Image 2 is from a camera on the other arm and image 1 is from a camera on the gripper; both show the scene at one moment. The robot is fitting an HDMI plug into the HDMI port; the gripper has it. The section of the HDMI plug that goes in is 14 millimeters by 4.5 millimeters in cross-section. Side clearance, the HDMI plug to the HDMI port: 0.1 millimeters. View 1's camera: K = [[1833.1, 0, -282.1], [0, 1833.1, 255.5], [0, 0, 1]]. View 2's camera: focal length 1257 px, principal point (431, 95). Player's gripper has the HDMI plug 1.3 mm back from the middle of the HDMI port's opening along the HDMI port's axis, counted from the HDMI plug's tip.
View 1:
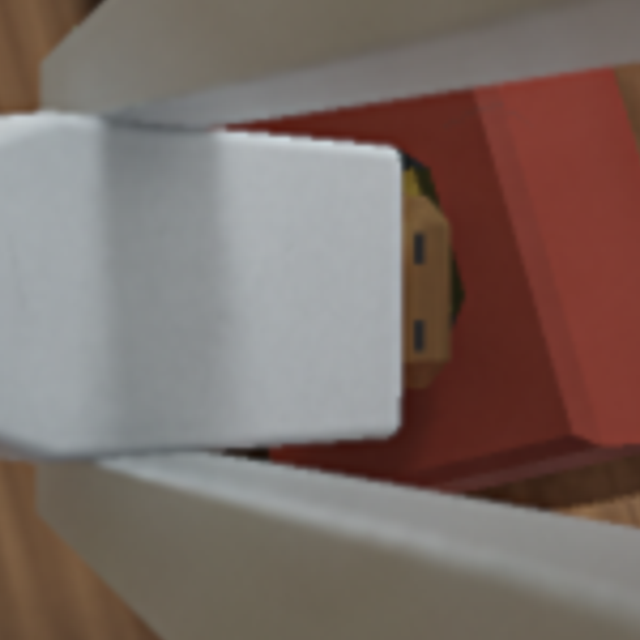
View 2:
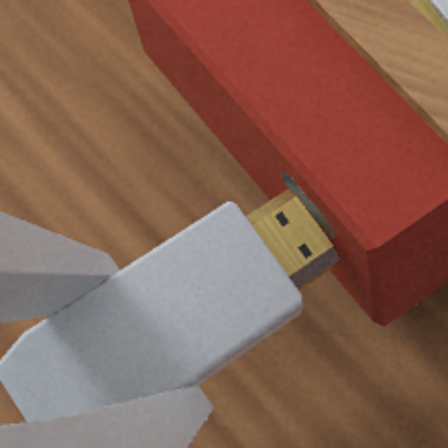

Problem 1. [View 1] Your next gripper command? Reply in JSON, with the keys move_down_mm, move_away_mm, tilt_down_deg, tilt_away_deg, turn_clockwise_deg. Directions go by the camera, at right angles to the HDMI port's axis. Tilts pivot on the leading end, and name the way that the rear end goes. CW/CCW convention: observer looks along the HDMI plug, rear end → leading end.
{"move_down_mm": -3.7, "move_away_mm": 1.2, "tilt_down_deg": 0, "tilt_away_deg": 0, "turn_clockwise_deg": -17}
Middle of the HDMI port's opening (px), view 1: (418, 241)
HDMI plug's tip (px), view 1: (422, 292)
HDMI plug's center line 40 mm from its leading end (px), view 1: (62, 288)
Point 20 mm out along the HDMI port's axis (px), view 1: (259, 234)
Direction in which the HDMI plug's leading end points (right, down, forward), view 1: [0.78, 0.02, 0.63]
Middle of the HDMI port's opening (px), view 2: (307, 202)
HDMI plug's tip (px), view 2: (314, 224)
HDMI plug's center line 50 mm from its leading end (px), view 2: (29, 415)
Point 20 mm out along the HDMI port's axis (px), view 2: (200, 273)
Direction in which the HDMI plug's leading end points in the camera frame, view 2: [0.78, -0.51, 0.36]
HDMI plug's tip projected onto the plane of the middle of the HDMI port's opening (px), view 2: (321, 219)
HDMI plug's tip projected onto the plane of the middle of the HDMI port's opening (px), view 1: (432, 292)
